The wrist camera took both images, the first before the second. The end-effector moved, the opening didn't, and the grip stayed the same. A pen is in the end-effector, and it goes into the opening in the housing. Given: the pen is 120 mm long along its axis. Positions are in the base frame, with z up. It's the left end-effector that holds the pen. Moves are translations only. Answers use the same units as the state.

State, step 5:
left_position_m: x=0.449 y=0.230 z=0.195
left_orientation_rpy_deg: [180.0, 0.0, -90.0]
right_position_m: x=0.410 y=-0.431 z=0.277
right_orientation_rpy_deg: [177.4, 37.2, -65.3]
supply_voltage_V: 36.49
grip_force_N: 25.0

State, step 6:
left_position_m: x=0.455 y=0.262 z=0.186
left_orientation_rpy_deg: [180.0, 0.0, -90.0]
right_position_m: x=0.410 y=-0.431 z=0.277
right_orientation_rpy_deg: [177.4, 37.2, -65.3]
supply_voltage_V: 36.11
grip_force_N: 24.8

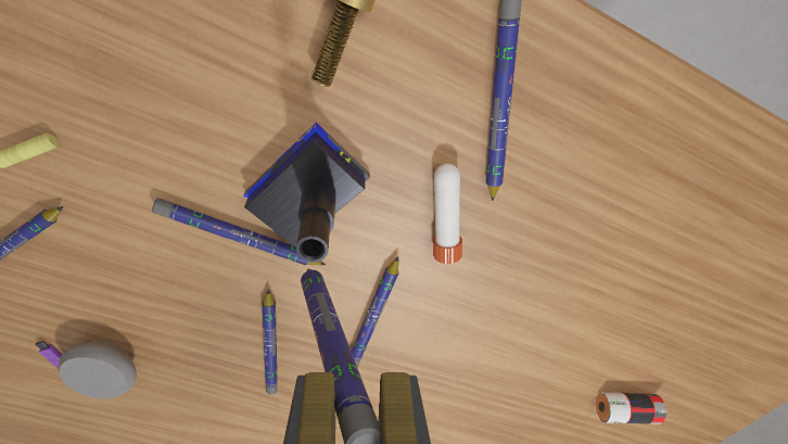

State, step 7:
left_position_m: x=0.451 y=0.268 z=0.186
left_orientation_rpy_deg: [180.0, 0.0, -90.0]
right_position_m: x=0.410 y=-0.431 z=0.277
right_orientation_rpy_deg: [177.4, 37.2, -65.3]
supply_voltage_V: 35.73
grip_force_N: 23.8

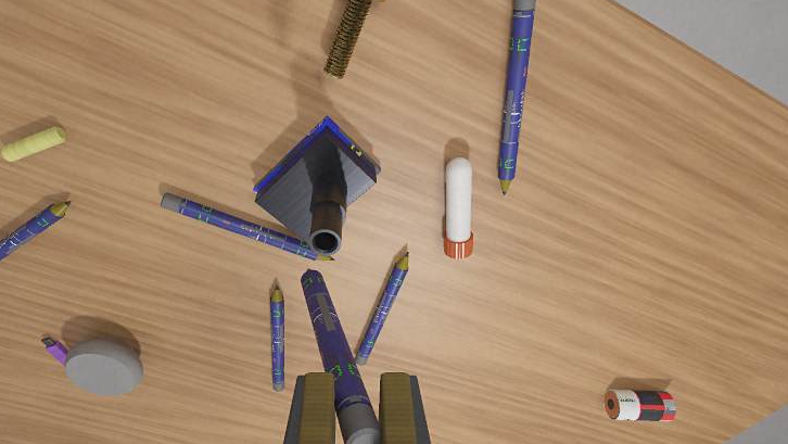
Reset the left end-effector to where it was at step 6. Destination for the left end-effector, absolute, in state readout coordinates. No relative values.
x=0.455 y=0.262 z=0.186
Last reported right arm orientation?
[177.4, 37.2, -65.3]
